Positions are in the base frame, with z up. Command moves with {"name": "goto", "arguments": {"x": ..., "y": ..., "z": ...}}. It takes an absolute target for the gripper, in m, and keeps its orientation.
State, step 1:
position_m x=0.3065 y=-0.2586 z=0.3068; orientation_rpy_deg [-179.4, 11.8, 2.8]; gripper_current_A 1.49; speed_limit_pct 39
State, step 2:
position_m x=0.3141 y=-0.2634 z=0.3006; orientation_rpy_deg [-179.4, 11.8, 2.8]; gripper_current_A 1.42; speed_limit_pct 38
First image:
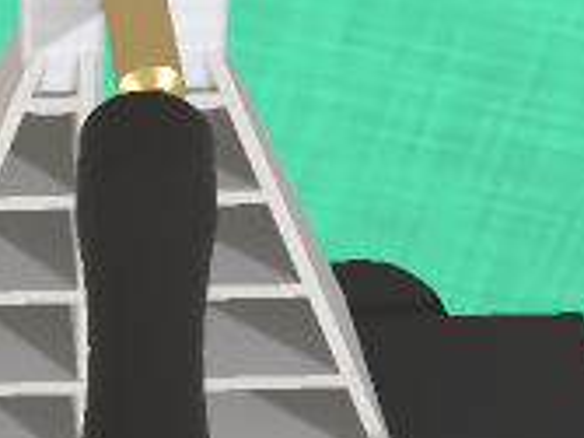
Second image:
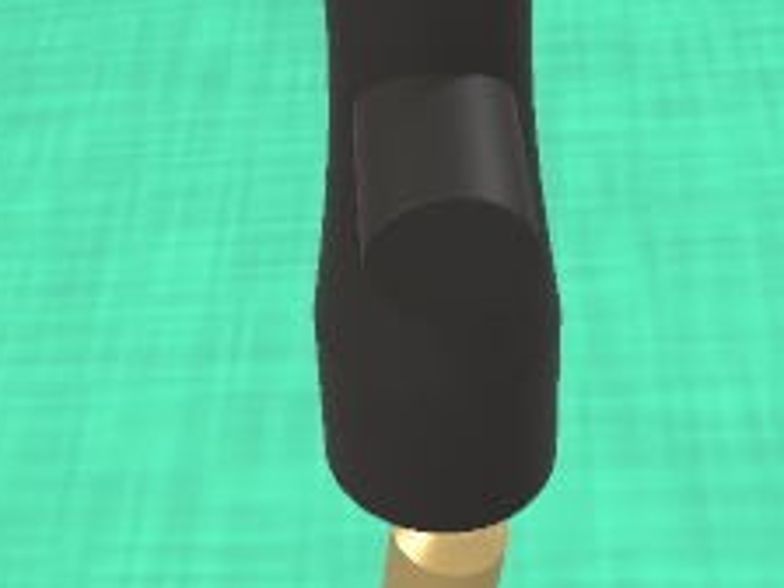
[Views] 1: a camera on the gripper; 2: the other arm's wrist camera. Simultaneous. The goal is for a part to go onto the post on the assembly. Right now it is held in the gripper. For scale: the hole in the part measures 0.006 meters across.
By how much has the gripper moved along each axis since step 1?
x=0.0076 y=-0.0048 z=-0.0062
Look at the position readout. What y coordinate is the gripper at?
-0.2634 m
